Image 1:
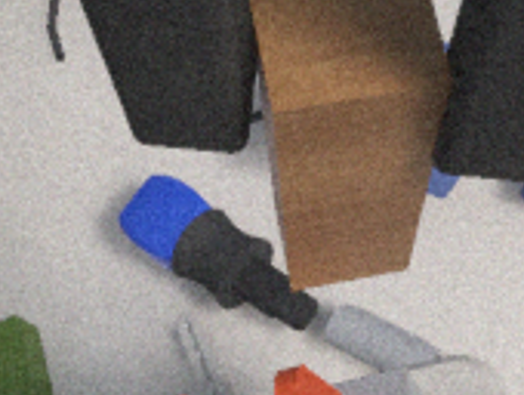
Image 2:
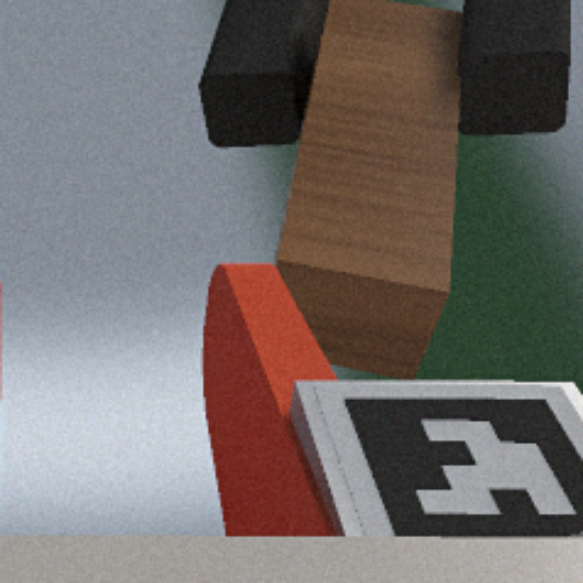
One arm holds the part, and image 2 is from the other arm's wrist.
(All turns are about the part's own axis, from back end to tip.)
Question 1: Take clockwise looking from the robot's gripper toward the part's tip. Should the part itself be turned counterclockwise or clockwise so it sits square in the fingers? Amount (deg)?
16° clockwise
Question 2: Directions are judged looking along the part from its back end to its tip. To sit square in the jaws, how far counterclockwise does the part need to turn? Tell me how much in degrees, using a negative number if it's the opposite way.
-16
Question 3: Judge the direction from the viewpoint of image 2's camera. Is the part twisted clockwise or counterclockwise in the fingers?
Clockwise
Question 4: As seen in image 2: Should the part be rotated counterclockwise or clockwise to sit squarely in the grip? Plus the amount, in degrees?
16° counterclockwise
